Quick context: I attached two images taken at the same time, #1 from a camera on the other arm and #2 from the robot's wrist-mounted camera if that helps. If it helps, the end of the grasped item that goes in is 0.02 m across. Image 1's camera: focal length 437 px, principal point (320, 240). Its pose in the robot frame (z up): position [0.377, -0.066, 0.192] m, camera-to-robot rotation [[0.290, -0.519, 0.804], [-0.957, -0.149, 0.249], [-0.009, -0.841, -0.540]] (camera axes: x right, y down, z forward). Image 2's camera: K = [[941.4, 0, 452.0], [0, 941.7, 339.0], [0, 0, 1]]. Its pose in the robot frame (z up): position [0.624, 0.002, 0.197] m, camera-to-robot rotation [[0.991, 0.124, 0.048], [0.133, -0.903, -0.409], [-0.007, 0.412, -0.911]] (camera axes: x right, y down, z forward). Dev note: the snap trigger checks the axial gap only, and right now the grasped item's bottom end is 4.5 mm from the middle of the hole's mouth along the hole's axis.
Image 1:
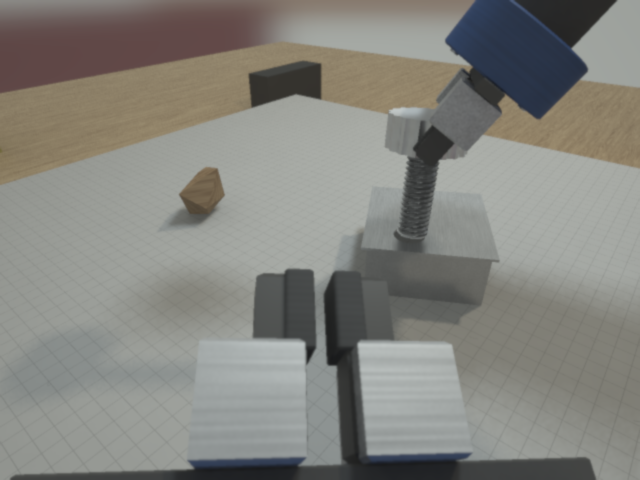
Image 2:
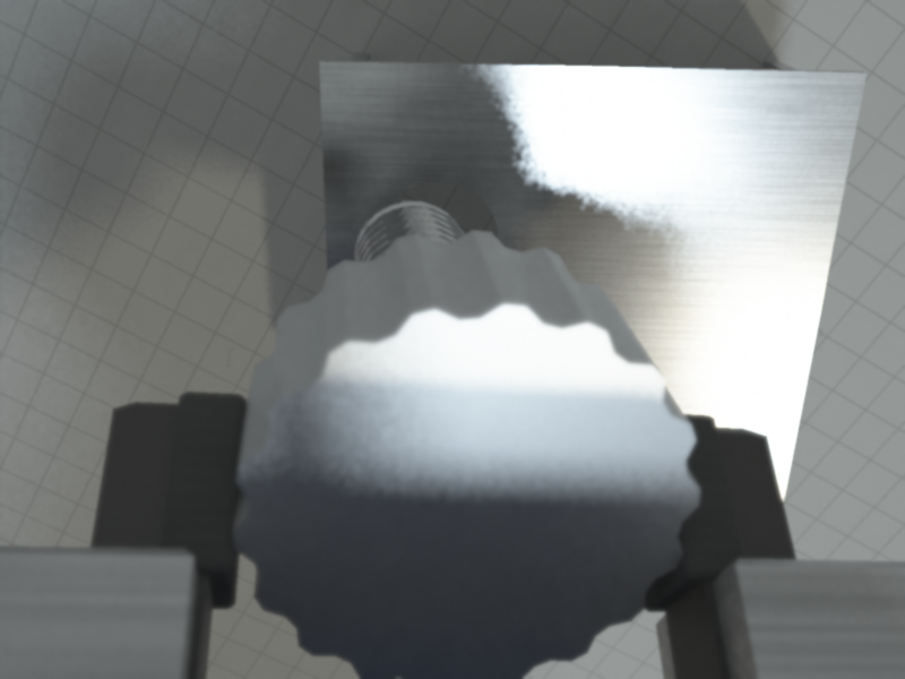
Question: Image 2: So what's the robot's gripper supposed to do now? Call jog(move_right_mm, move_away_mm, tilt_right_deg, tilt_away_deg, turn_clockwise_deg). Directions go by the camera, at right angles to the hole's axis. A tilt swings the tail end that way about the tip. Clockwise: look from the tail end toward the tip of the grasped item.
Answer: jog(4.7, -1.7, -8, -1, 0)
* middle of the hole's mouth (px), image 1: (409, 234)
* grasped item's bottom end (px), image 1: (411, 233)
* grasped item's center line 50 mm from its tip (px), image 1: (423, 157)
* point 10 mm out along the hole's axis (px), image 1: (410, 221)
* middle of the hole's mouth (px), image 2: (439, 238)
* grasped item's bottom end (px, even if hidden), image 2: (410, 253)
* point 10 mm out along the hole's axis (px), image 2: (438, 257)
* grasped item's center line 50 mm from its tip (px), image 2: (444, 398)
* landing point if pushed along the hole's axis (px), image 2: (411, 245)
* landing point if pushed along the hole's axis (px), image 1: (411, 239)
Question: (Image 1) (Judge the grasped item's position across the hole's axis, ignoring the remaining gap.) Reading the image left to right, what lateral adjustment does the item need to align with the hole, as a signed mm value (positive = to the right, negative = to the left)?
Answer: -1.5 mm
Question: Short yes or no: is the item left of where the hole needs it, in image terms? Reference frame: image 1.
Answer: No
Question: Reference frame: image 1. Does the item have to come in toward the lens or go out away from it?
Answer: out
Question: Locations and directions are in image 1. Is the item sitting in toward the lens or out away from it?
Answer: in
